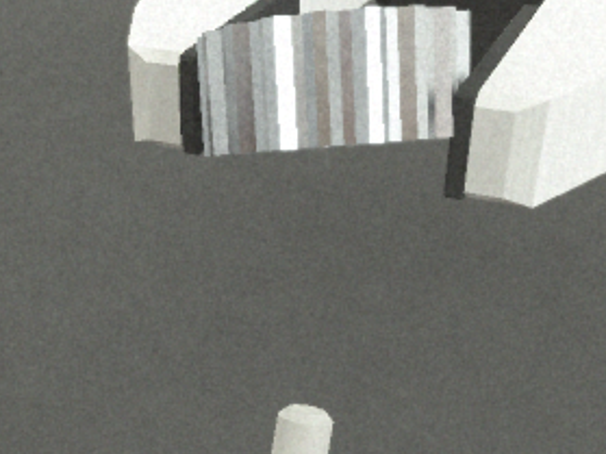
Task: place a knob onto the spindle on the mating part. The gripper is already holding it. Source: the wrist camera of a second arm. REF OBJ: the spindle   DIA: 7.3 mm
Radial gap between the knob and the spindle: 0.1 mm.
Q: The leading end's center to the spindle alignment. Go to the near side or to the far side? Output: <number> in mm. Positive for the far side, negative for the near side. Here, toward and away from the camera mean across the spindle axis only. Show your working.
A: Leading end at (336, 146), spindle at (307, 409)
Gap along the axis ≈ 33.5 mm
Pushed straight on, it lands at (291, 415)
Its miss has a component of 8.1 px to the near side
Scale that way ≈ 1.66 px/mm
Offset = 8.1 / 1.66 = 4.9 mm
So: 4.9
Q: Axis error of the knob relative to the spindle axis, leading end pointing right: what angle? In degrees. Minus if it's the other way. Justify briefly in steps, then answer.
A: Leading end at (336, 146)
10 mm back along its center line: (332, 59)
If it were straight, that would be at (351, 60)
The difference has a component of 18.4 px left
At about 8.51 px/mm, that's 18.4 / 8.51 = 2.2 mm
Its back end leans asin(2.2 / 10) = 13° that way, so its leading end points right
So: 13
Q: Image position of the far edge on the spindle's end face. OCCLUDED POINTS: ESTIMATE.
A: (307, 405)
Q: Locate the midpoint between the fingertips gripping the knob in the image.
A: (316, 127)
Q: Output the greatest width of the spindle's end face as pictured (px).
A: 38 px
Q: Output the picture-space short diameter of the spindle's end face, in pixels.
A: 8 px
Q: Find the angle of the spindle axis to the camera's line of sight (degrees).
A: 78°
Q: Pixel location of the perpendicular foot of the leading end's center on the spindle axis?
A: (351, 149)
